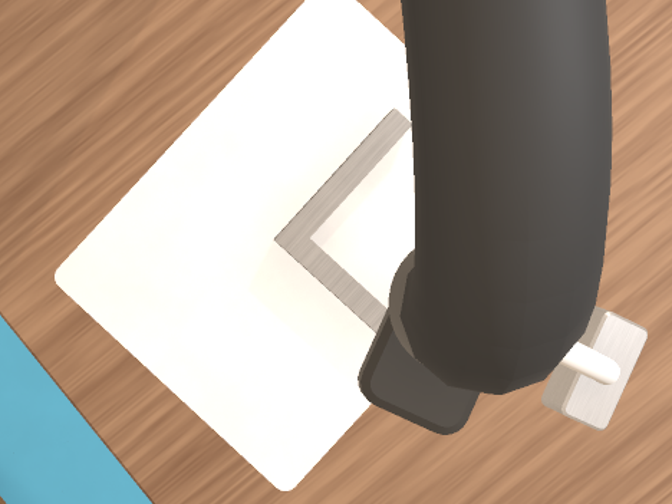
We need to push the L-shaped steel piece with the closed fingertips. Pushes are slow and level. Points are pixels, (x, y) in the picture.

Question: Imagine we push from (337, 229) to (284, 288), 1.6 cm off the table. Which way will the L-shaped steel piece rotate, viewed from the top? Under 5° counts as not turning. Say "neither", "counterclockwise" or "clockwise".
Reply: neither
